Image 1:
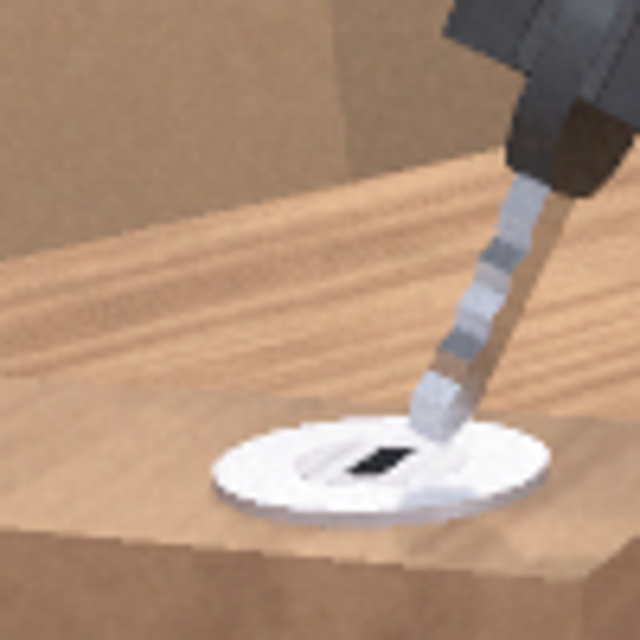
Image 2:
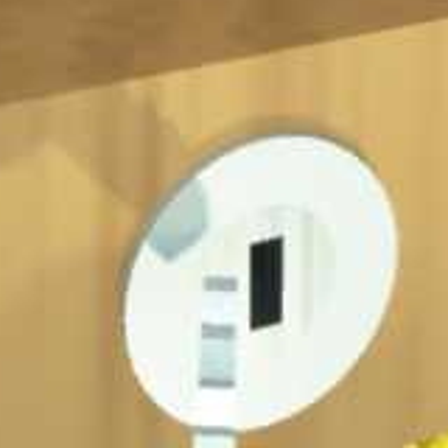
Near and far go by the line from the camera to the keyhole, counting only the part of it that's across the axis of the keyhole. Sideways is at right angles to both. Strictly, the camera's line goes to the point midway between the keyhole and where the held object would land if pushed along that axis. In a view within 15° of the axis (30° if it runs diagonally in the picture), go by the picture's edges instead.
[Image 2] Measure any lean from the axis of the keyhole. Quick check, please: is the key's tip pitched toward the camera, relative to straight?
Yes
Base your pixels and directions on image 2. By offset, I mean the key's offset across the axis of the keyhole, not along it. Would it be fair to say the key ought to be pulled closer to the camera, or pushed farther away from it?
pushed
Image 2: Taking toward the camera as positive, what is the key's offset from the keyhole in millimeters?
5 mm
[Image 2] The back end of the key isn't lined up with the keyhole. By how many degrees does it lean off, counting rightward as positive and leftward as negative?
-28°
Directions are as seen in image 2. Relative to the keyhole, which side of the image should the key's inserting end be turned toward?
Left
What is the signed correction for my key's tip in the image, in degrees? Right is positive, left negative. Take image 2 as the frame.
-28°
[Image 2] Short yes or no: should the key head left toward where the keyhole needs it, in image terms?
No
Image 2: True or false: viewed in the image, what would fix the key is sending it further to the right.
True
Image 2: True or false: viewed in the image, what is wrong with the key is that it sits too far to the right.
False
